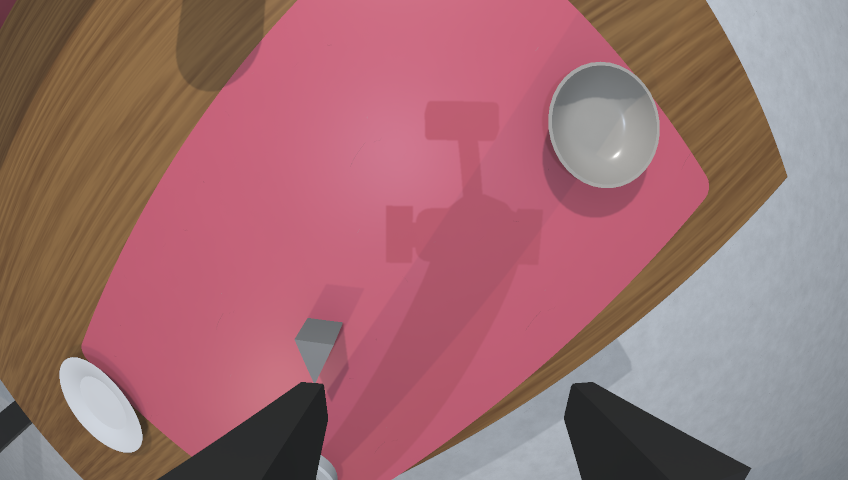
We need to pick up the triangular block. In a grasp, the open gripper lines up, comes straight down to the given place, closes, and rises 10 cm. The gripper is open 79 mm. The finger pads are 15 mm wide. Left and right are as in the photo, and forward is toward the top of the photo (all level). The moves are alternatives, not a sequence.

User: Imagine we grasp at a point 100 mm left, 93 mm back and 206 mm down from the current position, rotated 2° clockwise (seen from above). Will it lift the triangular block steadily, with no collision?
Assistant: Yes.

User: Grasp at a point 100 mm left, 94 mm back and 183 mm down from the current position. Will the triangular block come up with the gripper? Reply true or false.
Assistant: false

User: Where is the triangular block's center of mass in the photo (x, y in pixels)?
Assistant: (319, 344)

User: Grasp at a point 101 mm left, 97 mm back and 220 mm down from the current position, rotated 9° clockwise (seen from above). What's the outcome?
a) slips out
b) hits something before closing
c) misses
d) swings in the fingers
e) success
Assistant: e

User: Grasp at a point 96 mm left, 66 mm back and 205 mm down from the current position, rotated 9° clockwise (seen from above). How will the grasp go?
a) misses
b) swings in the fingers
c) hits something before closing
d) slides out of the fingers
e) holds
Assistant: a

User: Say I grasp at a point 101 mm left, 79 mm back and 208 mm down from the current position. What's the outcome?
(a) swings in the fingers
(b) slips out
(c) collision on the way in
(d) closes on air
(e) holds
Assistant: e

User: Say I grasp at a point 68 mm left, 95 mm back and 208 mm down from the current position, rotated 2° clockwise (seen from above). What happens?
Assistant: A finger hits the triangular block on the way in.

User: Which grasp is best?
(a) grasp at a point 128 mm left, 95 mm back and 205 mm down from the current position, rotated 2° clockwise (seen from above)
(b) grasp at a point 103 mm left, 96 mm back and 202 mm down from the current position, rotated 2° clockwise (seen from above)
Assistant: (b)

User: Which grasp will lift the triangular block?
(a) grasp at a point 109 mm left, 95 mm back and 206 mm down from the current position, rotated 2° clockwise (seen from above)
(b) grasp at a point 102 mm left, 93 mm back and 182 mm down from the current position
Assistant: (a)

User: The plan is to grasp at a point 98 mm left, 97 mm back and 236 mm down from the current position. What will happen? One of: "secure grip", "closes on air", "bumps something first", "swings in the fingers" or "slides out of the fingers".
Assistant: bumps something first

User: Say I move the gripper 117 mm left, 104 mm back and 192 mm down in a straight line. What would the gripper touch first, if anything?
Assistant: Nothing
